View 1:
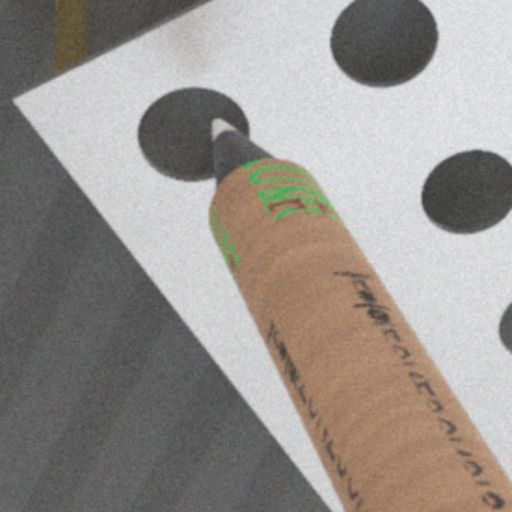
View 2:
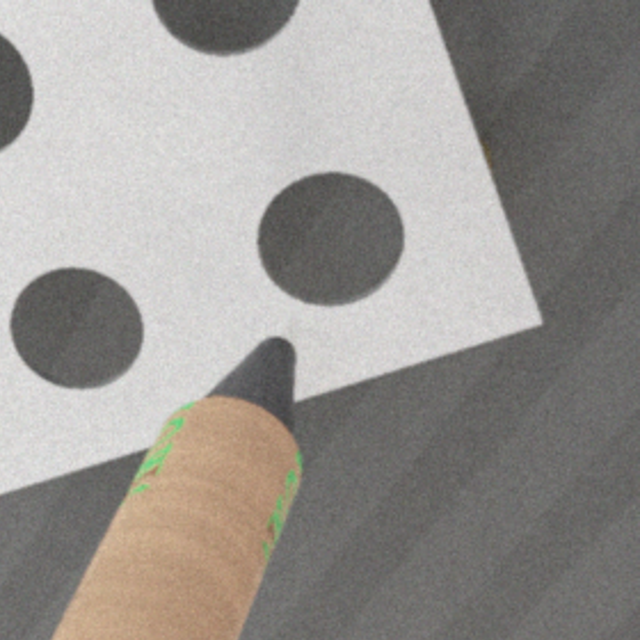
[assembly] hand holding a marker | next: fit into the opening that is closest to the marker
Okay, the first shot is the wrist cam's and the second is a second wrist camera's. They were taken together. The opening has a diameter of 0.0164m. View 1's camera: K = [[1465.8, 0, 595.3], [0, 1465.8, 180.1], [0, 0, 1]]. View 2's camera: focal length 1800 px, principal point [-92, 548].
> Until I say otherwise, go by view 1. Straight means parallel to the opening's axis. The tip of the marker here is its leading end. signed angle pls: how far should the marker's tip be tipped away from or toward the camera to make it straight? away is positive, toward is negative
-5°
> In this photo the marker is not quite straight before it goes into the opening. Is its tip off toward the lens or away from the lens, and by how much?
Away from the lens, 5°
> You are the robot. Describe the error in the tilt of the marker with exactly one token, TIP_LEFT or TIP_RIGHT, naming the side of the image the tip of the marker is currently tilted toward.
TIP_LEFT
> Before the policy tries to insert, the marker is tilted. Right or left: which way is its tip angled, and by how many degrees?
Left, 9 degrees
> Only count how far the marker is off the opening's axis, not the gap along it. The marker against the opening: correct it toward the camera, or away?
away
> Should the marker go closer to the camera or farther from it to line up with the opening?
Farther
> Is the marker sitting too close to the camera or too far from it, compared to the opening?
Too close
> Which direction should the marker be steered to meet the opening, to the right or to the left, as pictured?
It should be steered to the left.
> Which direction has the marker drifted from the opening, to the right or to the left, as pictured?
It has drifted to the right.
